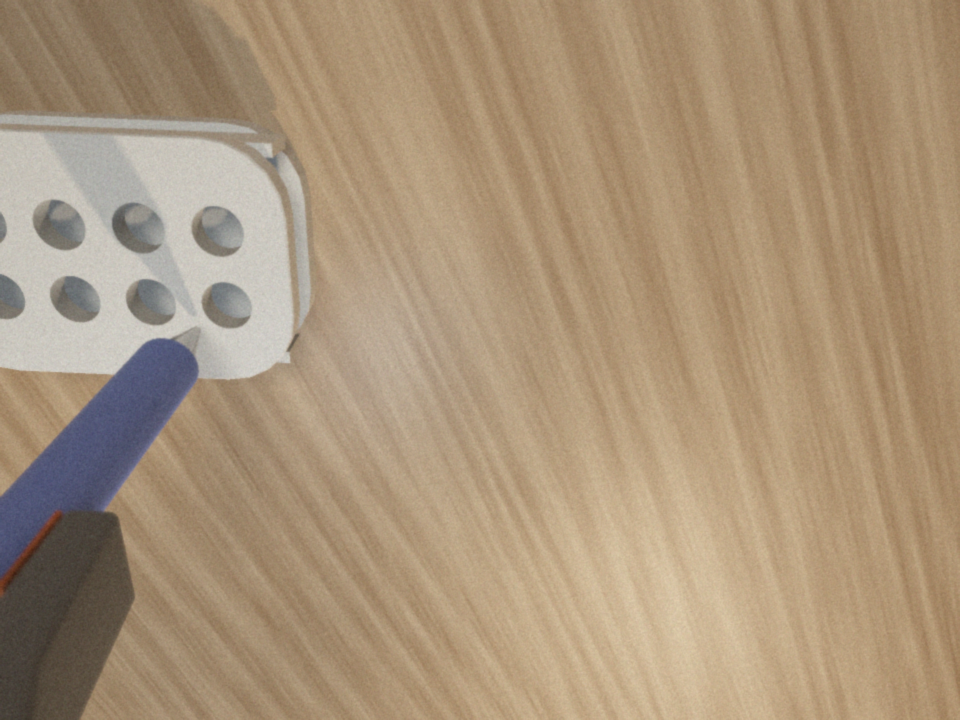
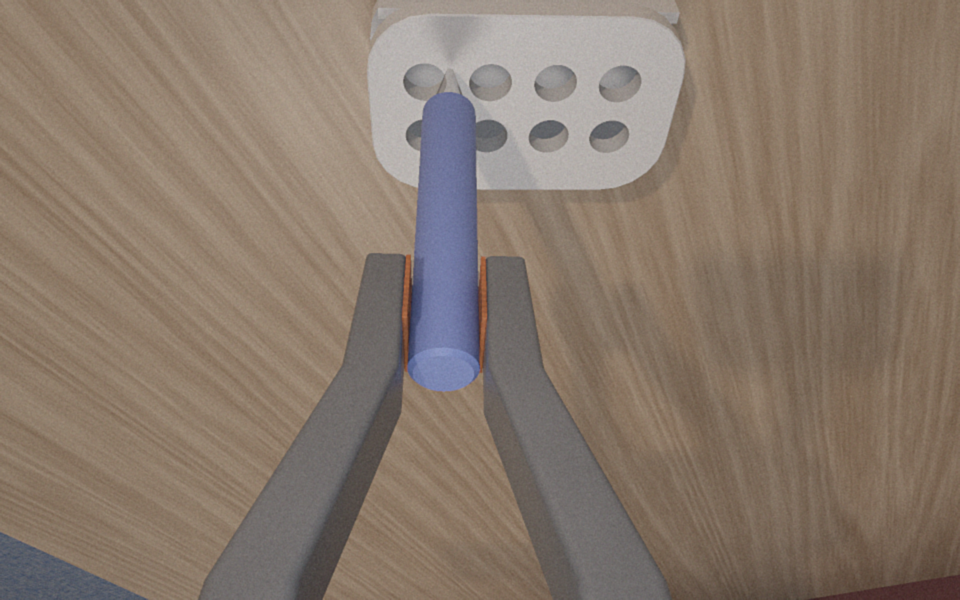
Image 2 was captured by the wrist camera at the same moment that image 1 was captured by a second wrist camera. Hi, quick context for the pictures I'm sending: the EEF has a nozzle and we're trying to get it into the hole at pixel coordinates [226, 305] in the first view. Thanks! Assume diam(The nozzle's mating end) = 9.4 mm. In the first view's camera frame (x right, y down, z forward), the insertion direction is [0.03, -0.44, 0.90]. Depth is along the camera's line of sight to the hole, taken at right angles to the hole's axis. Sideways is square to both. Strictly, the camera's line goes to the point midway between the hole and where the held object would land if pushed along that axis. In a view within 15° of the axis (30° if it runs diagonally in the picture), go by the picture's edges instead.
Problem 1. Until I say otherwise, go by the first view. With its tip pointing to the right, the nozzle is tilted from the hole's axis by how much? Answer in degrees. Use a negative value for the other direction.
-1
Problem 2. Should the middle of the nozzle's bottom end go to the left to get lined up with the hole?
No
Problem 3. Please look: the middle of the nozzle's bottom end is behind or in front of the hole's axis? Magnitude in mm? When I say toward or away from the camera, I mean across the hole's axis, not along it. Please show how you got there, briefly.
The first view: tip at [196, 329], hole at [226, 305]
The second view: tip at [449, 71], hole at [424, 82]
Let g be the gap along the axis, d the offset away from the first view's camera, and s the offset to the right in the first view
s ≈ -1.4 mm
In the first view it looks 8.4 mm out along the axis: 0.49 g + 0.87 d + 0.01 s = 8.4
In the second view it looks -2.9 mm out along the axis: 0.55 g - 0.63 d - 0.54 s = -2.9
Solving: g = 2.7 mm, d = 8.2 mm
Final answer: 8.2 mm behind
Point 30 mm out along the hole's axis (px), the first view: [175, 364]
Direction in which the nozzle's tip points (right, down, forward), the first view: [0.00, -0.44, 0.90]
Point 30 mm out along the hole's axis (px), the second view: [424, 155]
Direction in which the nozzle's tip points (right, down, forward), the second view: [-0.01, -0.76, 0.65]
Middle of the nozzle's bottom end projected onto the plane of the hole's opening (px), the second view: [449, 65]
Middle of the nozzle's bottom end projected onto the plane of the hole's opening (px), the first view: [201, 325]
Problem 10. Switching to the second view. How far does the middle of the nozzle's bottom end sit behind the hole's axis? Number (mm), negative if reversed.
-5.1
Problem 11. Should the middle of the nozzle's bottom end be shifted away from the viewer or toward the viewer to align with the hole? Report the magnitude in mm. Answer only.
5.1 mm away
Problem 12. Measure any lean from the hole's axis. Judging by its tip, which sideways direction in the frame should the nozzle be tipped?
Left
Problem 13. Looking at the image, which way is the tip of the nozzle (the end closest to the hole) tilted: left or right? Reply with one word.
right
